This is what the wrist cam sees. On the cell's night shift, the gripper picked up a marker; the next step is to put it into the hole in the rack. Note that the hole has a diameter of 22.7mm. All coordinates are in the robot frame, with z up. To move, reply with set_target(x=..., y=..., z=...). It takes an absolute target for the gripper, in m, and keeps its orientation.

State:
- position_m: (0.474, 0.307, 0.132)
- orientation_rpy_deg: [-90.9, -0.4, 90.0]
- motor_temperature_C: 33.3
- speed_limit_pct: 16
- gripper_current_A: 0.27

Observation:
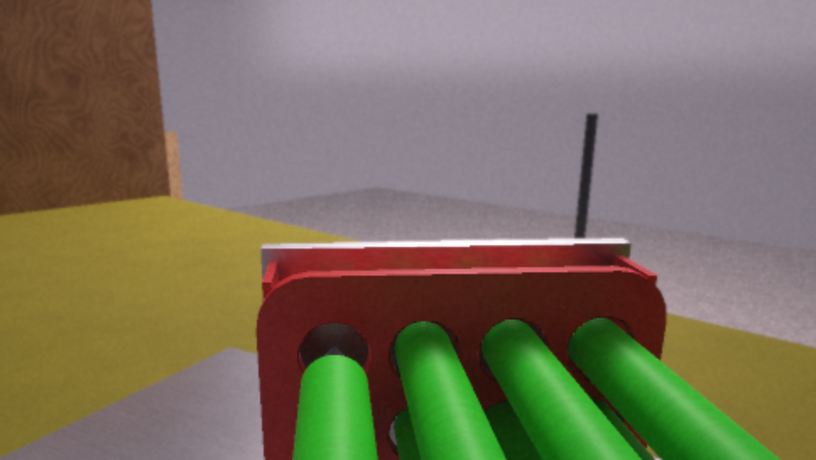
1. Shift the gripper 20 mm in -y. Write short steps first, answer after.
Now at (0.474, 0.307, 0.132)
Move by (0.000, -0.020, 0.000)
x: 0.474 + 0.000 = 0.474
y: 0.307 - 0.020 = 0.287
z: 0.132 + 0.000 = 0.132
Answer: set_target(x=0.474, y=0.287, z=0.132)
